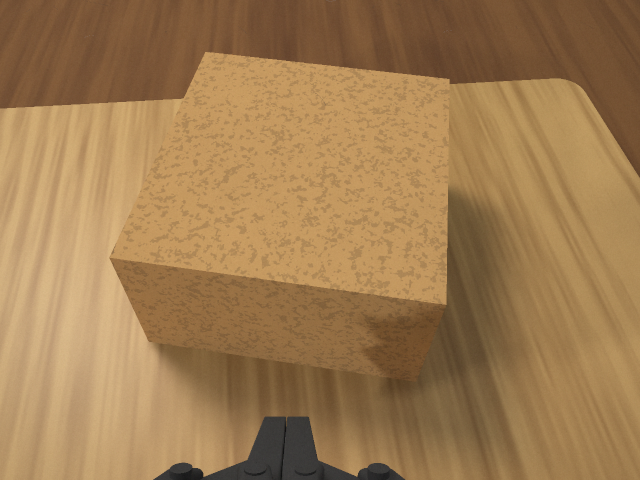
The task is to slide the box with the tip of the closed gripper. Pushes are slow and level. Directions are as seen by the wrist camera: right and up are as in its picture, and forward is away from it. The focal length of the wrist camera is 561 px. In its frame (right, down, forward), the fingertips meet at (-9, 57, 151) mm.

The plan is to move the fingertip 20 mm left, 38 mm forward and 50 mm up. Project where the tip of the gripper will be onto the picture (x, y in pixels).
(234, 262)

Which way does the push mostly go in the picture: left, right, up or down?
up

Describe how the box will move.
It slides, and turns clockwise by about 15° (seen from above).

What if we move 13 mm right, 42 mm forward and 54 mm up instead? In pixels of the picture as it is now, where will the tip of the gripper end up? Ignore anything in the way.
(331, 250)

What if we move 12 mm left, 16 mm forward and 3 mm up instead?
(250, 423)
